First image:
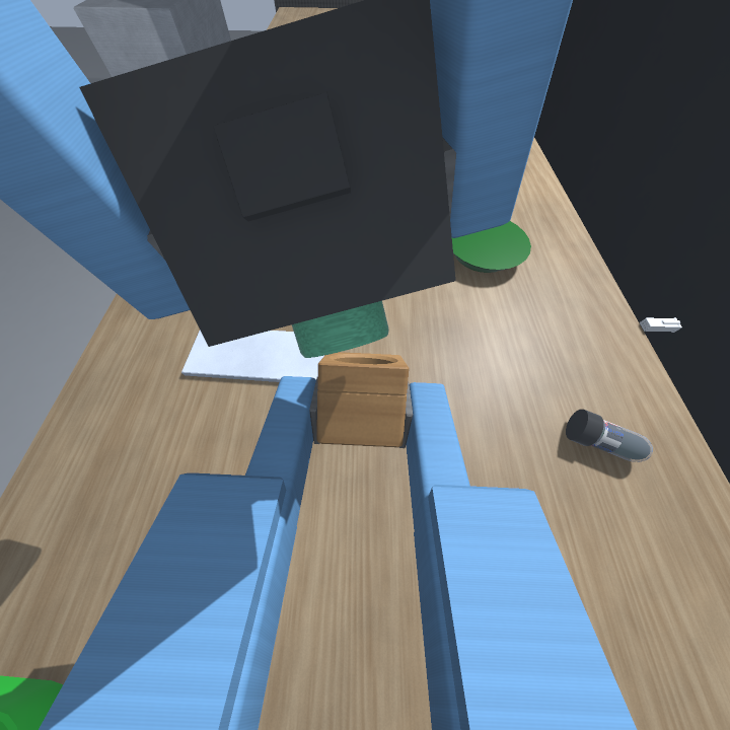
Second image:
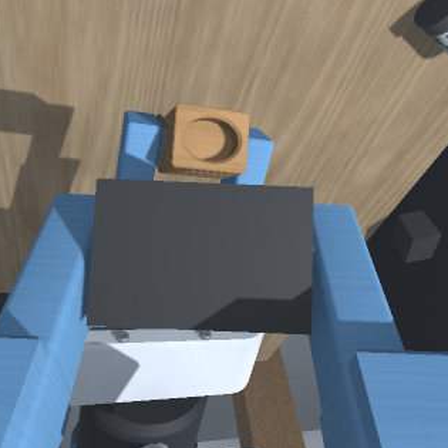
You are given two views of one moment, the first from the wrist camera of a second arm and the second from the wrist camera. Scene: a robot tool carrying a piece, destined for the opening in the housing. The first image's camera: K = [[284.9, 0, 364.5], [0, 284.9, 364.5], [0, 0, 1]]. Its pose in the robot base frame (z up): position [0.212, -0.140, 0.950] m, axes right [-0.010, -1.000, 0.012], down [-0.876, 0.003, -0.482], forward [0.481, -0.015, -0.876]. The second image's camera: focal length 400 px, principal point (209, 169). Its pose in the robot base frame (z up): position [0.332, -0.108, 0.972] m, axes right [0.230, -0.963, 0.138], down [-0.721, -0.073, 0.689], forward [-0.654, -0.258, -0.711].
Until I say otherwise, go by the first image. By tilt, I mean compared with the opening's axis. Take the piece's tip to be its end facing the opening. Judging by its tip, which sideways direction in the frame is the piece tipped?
Right
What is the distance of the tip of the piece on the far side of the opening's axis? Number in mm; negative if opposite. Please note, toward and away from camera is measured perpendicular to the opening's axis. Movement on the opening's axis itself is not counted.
-31
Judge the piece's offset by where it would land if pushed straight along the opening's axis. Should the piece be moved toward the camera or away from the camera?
away from the camera
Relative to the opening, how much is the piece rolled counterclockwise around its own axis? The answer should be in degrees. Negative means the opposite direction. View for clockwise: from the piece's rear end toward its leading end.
1
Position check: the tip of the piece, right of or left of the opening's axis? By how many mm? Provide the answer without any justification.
Left, 4 mm
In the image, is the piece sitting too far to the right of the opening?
No
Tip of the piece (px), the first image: (346, 345)
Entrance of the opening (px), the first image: (363, 358)
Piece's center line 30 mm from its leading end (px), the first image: (298, 175)
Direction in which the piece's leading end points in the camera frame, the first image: [0.25, 0.94, 0.21]
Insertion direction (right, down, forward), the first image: [-0.05, 0.98, 0.21]
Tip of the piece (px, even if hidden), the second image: (202, 239)
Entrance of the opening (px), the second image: (212, 138)
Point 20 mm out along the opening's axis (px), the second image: (235, 126)
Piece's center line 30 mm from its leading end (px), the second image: (202, 250)
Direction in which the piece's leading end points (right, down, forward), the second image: [-0.01, 0.10, 0.99]
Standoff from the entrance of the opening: 8 mm
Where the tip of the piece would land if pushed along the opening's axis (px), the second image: (194, 237)
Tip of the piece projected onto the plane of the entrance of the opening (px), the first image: (344, 387)
